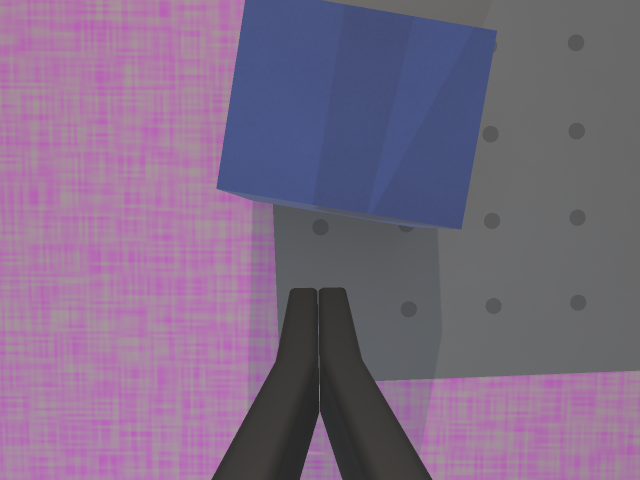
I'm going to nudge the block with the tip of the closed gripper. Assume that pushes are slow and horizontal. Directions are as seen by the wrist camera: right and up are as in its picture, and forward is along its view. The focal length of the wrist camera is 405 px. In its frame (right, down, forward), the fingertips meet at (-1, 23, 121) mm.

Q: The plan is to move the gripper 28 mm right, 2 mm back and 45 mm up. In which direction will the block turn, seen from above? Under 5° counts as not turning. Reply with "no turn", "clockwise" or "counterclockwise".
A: counterclockwise
